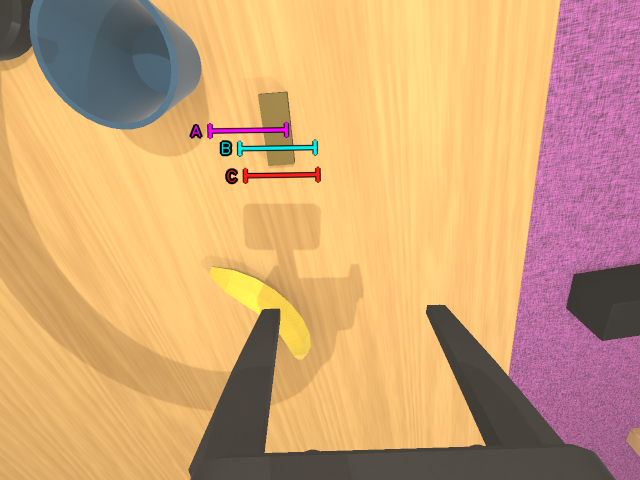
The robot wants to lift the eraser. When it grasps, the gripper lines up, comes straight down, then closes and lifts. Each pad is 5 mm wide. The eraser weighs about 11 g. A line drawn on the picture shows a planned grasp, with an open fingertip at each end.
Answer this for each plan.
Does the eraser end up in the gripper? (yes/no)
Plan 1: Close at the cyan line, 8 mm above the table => yes
